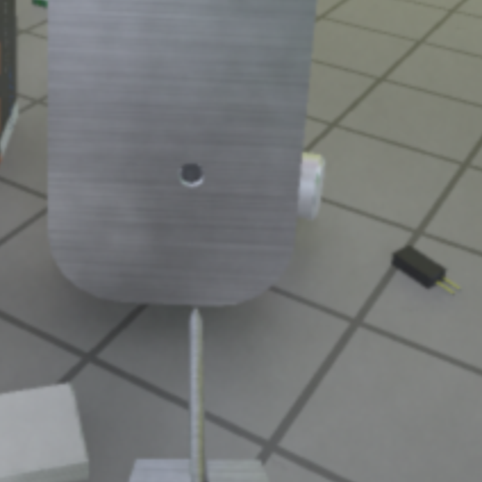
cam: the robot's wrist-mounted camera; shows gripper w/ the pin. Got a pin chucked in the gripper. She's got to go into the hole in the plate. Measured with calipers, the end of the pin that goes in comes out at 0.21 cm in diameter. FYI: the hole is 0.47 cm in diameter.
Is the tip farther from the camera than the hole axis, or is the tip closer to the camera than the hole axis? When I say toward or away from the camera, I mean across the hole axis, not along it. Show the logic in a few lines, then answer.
Tip at [195, 308], hole at [191, 174]
Gap along the axis ≈ 44.3 mm
Pushed straight in, it lands at [197, 165]
Its miss has a component of 8.7 px closer to the camera
Scale that way ≈ 4.37 px/mm
Offset = 8.7 / 4.37 = 2.0 mm
=> closer

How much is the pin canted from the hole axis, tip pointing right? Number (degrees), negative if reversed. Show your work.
Tip at [195, 308]
30 mm back along its center line: [196, 458]
If it were straight, that would be at [193, 460]
The difference has a component of 3.1 px right
At about 7.78 px/mm, that's 3.1 / 7.78 = 0.4 mm
Its rear end leans asin(0.4 / 30) = 1° that way, so its tip points left
=> -1

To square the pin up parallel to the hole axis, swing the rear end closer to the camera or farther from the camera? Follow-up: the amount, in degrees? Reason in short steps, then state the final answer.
Tip at [195, 308]
30 mm back along its center line: [196, 458]
If it were straight, that would be at [193, 460]
The difference has a component of 2.3 px closer to the camera
At about 6.12 px/mm, that's 2.3 / 6.12 = 0.4 mm
Its rear end leans asin(0.4 / 30) = 1° that way, so its tip points farther from the camera
=> farther, 1°
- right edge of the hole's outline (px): [203, 174]
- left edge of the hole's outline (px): [179, 174]
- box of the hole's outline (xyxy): [179, 164, 202, 184]
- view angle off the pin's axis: 37°
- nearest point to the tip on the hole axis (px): [188, 319]
